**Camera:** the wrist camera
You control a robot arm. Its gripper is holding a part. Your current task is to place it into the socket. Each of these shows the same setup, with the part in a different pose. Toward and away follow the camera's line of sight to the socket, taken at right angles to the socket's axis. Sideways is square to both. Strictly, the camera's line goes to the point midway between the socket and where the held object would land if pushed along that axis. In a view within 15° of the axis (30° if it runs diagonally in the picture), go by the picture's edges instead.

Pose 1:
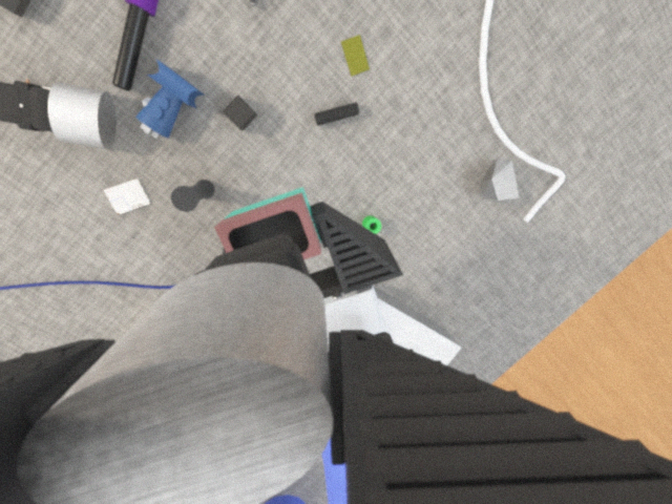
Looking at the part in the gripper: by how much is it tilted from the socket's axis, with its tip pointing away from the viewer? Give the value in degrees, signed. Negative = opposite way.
+0.1
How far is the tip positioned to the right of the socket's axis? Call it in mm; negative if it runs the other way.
+0.4
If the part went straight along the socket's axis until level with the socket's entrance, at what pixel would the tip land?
(269, 242)
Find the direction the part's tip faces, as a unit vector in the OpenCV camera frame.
[-0.07, -0.32, 0.94]

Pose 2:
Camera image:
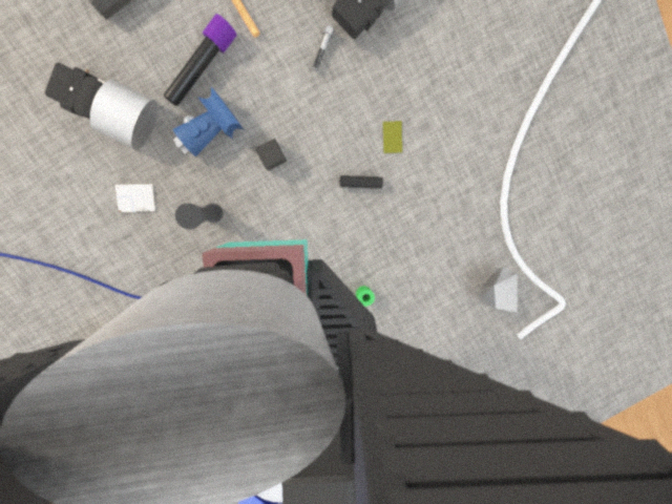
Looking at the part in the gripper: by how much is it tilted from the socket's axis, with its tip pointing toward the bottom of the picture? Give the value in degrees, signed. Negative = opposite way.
-0.3
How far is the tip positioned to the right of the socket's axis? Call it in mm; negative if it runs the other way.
-1.5
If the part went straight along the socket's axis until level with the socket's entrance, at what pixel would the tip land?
(249, 278)
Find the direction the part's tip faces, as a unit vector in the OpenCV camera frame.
[-0.19, -0.16, 0.97]

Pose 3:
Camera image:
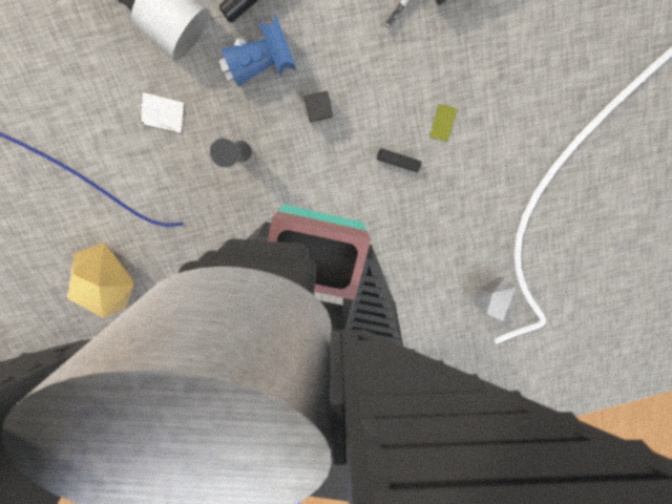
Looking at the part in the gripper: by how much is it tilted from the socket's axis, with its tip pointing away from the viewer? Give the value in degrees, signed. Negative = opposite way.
-2.7
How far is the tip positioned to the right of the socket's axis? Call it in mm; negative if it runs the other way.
-16.5
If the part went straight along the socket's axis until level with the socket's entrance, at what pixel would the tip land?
(273, 251)
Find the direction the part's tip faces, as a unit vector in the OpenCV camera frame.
[-0.01, -0.34, 0.94]

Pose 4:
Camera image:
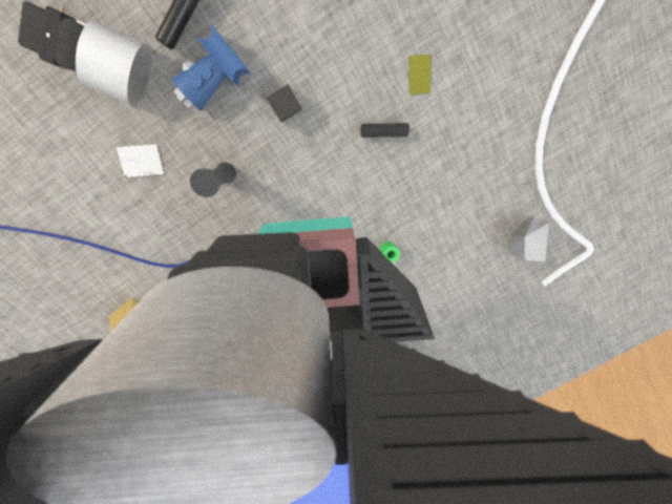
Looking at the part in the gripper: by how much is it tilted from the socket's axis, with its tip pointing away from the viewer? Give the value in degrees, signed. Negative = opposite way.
-2.5
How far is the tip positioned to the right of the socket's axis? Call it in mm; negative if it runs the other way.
-17.7
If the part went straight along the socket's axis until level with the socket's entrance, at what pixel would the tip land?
(262, 251)
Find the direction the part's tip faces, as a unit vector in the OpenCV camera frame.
[-0.05, -0.40, 0.92]

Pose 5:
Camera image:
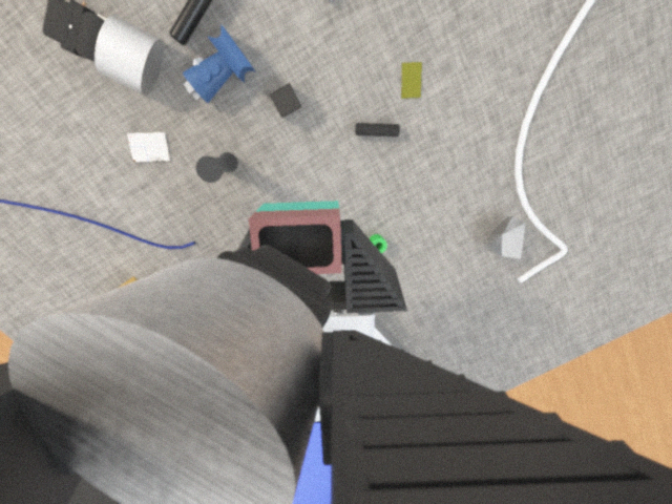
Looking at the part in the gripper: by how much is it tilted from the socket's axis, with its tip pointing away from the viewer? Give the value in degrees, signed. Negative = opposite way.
+5.6
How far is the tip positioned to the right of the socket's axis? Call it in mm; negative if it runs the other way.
+1.0
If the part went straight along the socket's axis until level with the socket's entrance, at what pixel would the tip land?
(296, 254)
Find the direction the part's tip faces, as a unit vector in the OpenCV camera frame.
[0.13, -0.20, 0.97]

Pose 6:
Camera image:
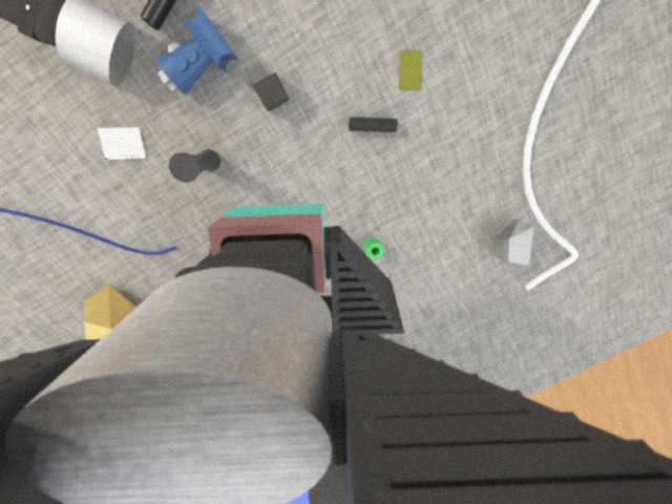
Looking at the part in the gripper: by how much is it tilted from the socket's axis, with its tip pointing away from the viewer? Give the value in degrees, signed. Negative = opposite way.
0.0
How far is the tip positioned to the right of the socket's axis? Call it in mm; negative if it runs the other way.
0.0
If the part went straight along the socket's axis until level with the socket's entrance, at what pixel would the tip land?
(268, 261)
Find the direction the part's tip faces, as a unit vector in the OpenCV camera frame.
[-0.01, -0.34, 0.94]

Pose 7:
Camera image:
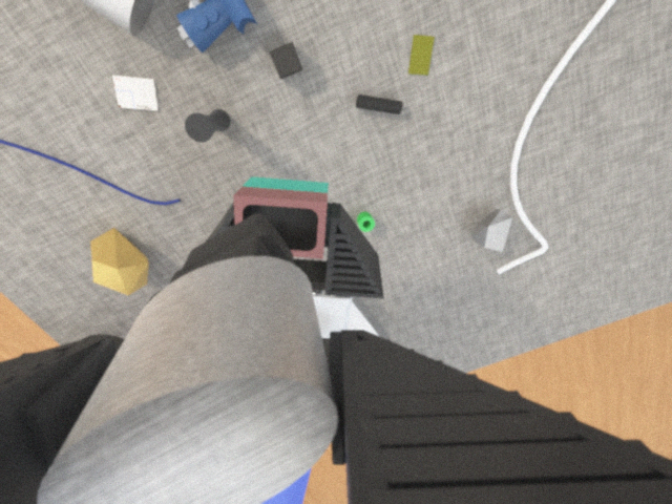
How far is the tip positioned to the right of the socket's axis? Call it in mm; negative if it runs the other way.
-10.7
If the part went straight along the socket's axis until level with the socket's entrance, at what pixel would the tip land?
(257, 218)
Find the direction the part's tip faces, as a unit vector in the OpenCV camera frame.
[-0.18, -0.44, 0.88]

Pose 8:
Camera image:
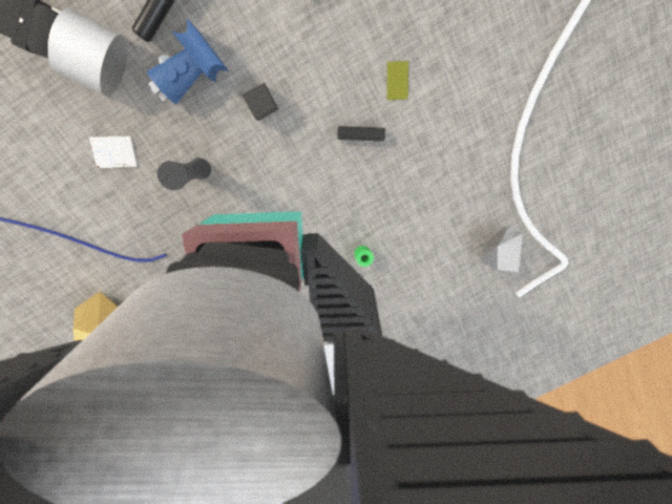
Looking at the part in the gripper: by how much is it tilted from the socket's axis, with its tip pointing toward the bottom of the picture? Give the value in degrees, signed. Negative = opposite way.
+0.5
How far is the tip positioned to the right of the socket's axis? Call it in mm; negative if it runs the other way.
+2.2
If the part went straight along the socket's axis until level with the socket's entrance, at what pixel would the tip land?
(247, 264)
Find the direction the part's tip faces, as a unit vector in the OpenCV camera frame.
[-0.14, -0.31, 0.94]
